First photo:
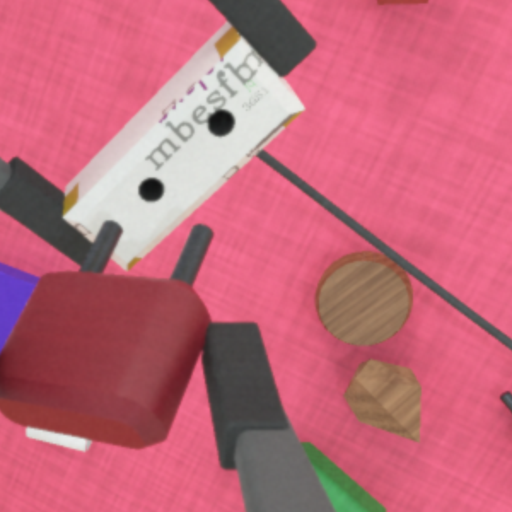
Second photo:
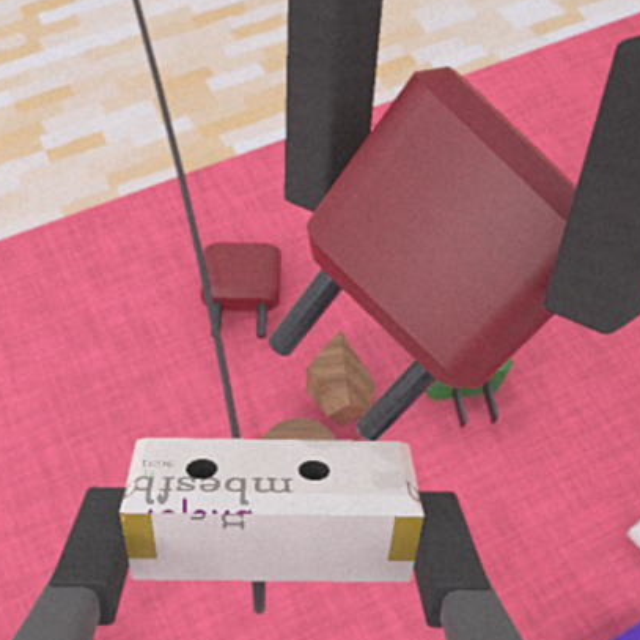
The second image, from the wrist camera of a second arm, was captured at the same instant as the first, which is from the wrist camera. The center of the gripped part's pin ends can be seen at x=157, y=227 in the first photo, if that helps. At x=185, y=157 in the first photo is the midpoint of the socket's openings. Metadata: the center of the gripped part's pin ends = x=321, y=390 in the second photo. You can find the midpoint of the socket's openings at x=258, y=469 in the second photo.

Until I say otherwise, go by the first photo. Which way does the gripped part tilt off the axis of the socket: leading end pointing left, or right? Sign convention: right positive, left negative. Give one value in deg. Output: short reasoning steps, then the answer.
Leading end at x=157, y=227
30 mm back along its center line: x=97, y=356
If it were straight, that would be at x=168, y=312
The difference has a component of 82.6 px left
At about 6.04 px/mm, that's 82.6 / 6.04 = 13.7 mm
Its back end leans asin(13.7 / 30) = 27° that way, so its leading end points right
Final answer: 27
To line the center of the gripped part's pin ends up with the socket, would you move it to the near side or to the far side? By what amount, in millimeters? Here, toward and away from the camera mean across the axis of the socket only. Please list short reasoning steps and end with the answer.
The first photo: leading end at x=157, y=227, socket at x=185, y=157
The second photo: leading end at x=321, y=390, socket at x=258, y=469
Let g be the gap along the axis, d the offset away from the first photo's camera, and s the offset to the right in the first photo
s ≈ -7.7 mm
In the first photo it looks 11.2 mm out along the axis: 0.37 g + 0.93 d + 0.06 s = 11.2
In the second photo it looks 12.2 mm out along the axis: 0.77 g + 0.52 d + 0.37 s = 12.2
Solving: g = 15.1 mm, d = 6.5 mm
Final answer: 6.5 mm to the near side
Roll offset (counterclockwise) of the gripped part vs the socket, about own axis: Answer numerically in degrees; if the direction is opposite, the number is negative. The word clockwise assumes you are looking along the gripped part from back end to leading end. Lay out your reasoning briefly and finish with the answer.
Across its leading end, its midline runs from x=104, y=225 to x=214, y=230
Matched to the socket, that would run from x=121, y=245 to x=198, y=208
So it's rolled about 29° clockwise
Final answer: -29
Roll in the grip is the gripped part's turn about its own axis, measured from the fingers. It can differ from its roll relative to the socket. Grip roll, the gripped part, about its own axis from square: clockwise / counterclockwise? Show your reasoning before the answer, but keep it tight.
Across its leading end, its midline runs from x=104, y=225 to x=214, y=230
Square in the fingers, that would run from x=100, y=209 to x=215, y=246
So it's rolled about 23° counterclockwise
Final answer: counterclockwise
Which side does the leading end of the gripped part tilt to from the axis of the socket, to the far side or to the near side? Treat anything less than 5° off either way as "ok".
near side
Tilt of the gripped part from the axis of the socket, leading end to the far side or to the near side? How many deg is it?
21° to the near side
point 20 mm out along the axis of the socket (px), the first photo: x=195, y=199
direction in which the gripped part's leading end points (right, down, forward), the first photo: [0.38, -0.81, 0.44]
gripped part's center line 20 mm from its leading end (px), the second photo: x=406, y=292
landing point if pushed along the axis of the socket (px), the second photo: x=316, y=466
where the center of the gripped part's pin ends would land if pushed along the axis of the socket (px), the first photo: x=153, y=194
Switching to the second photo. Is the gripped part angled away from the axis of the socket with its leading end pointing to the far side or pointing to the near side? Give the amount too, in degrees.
1° to the near side
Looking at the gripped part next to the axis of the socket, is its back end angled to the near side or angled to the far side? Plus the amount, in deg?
1° to the far side
